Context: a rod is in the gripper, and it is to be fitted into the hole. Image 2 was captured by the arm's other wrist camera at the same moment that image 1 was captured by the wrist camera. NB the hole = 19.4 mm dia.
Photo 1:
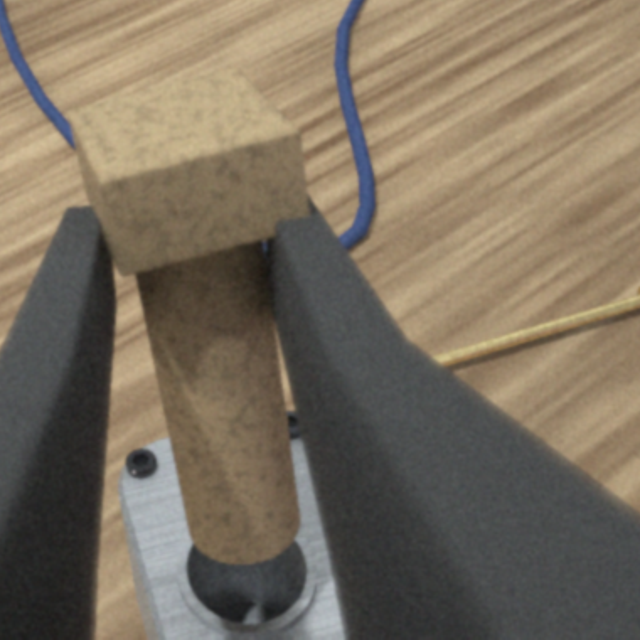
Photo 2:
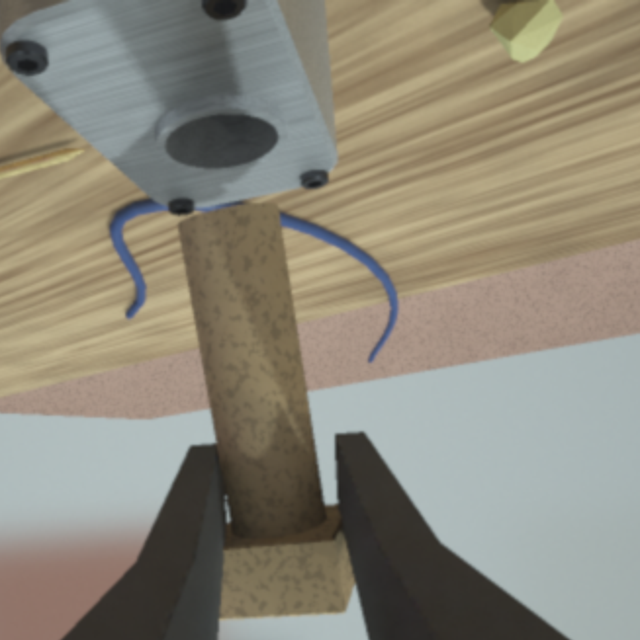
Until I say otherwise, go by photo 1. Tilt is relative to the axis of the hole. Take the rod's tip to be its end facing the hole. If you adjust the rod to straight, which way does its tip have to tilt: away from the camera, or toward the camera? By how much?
Away from the camera, 12 degrees

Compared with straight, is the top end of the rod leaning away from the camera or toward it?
Away

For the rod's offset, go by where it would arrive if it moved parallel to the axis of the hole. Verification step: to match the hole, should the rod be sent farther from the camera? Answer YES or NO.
NO

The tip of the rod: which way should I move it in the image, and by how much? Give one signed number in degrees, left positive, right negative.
6°

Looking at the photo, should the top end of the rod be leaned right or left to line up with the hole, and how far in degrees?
Right, 6°

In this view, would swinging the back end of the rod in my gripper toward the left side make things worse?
Yes
